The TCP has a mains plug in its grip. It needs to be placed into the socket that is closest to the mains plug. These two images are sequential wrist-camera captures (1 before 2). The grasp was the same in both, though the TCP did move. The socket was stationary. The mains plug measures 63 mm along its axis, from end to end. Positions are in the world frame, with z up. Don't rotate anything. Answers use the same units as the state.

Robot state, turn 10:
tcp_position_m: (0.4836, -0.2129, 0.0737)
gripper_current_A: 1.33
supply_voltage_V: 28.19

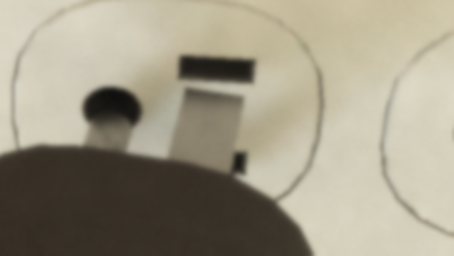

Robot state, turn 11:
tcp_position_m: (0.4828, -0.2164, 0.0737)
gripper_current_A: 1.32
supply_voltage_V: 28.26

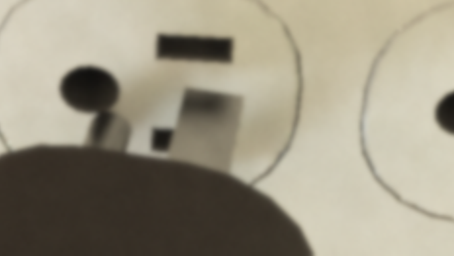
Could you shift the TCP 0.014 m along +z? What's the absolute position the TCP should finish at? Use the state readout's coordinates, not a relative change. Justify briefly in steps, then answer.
Now at (0.4828, -0.2164, 0.0737)
Move by (0.0000, 0.0000, 0.0140)
x: 0.4828 + 0.0000 = 0.4828
y: -0.2164 + 0.0000 = -0.2164
z: 0.0737 + 0.0140 = 0.0877
Answer: (0.4828, -0.2164, 0.0877)
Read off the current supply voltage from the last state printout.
28.26 V
